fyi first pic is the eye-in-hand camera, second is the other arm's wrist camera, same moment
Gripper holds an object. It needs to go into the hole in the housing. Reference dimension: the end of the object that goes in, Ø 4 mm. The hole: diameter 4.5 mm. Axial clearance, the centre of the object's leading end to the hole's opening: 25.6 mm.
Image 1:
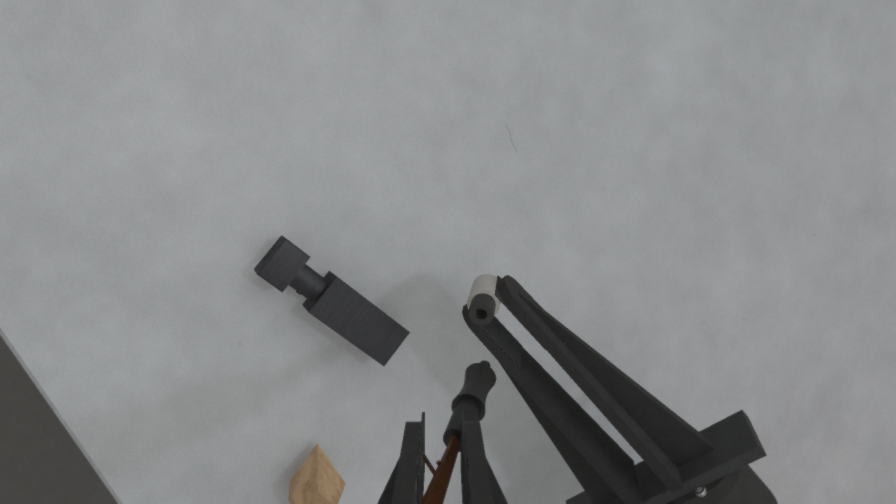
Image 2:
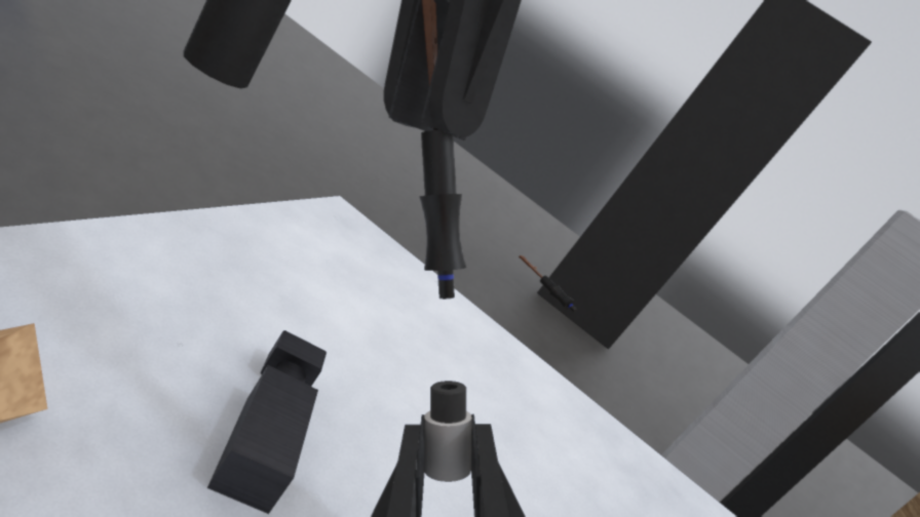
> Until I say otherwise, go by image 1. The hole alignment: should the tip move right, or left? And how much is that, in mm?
left, 5.3 mm
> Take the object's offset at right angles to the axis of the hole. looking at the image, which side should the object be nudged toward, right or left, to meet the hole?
left
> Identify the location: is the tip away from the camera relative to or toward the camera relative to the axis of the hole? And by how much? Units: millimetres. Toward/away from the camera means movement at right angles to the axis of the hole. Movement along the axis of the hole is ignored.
away, 5.1 mm
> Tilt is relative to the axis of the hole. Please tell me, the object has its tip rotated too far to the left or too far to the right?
Too far to the right.
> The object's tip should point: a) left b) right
a
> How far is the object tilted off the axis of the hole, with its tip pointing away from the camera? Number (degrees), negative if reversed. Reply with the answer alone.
-1
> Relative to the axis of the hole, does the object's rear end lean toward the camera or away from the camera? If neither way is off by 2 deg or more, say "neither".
neither
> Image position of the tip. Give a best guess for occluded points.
(484,365)
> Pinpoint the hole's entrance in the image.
(480,314)
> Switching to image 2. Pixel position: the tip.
(446,298)
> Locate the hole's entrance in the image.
(448,386)
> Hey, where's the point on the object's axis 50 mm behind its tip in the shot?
(434,92)
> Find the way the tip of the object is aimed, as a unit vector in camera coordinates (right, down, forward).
[0.06, 0.99, 0.10]
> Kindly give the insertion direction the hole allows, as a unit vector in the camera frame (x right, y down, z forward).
[-0.01, 0.99, 0.16]
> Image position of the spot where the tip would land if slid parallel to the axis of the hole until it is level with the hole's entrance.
(445,396)
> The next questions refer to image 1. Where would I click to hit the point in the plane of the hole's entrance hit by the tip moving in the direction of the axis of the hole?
(492,329)
